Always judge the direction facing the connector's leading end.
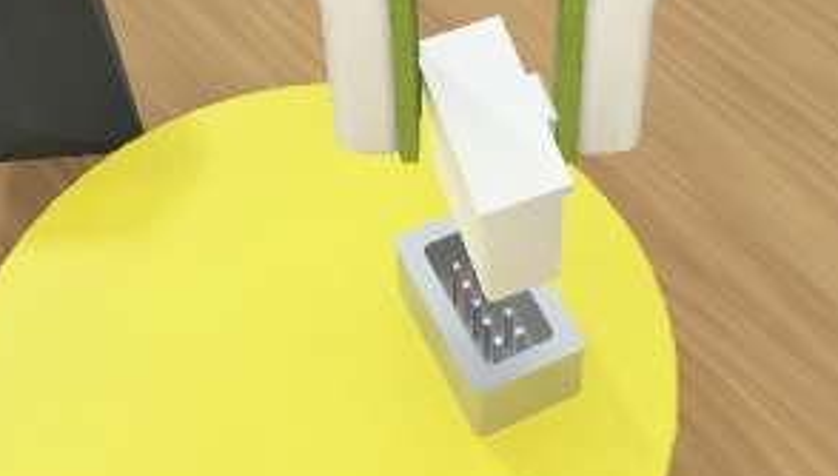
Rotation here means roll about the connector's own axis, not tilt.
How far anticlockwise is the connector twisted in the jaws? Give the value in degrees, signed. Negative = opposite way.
-20
